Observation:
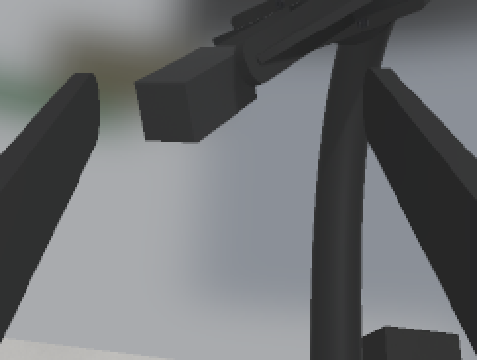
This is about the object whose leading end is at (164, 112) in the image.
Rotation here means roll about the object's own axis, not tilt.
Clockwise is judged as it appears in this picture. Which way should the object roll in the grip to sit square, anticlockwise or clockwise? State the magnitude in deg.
anticlockwise, 17°

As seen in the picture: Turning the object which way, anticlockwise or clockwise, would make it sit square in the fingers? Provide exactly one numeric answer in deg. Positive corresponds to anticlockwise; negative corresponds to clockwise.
17

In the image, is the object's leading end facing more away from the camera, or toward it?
toward
